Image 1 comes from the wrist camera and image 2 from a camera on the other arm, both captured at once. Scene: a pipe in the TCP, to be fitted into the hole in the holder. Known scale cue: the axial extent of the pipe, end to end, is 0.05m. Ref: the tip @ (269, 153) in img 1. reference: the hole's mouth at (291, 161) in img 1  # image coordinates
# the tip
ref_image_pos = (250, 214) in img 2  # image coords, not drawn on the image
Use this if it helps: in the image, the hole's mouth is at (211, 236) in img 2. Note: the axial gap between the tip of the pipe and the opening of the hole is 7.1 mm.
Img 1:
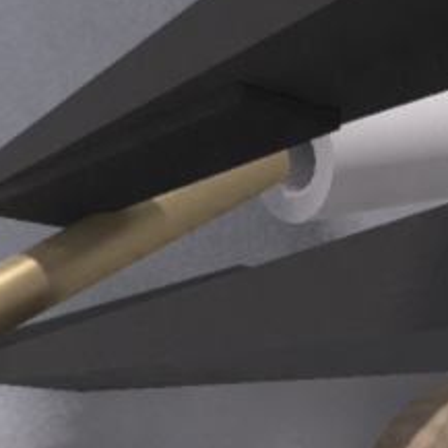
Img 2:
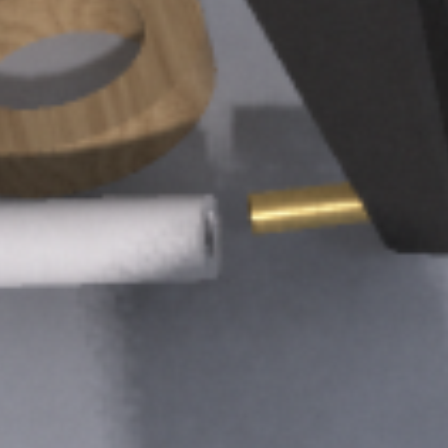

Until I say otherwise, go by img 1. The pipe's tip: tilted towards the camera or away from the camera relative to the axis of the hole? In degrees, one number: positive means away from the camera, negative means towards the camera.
-6
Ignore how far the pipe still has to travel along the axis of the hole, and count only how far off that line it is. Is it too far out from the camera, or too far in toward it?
Too far in toward the camera, 5 mm.
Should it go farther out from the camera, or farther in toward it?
Farther out from the camera, 5 mm.
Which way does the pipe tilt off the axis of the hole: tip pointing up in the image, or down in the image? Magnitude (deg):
Up, 17°
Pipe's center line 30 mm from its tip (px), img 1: (41, 277)
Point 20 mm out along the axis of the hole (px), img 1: (148, 181)
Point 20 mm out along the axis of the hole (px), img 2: (339, 231)
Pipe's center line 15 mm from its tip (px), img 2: (348, 202)
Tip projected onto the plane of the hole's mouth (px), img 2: (204, 216)
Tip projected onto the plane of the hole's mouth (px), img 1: (319, 147)
